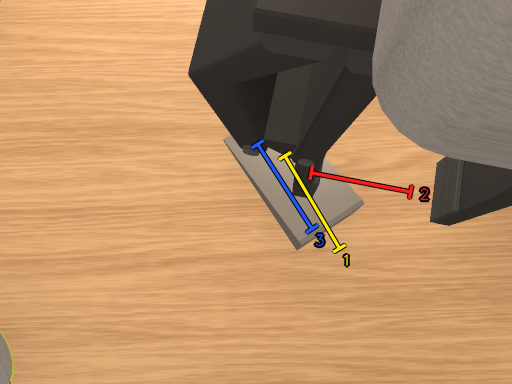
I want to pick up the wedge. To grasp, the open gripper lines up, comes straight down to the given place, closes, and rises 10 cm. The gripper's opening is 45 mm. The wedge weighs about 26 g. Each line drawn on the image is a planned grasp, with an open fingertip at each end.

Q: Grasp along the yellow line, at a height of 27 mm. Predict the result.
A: The fingers miss it, and close on air.
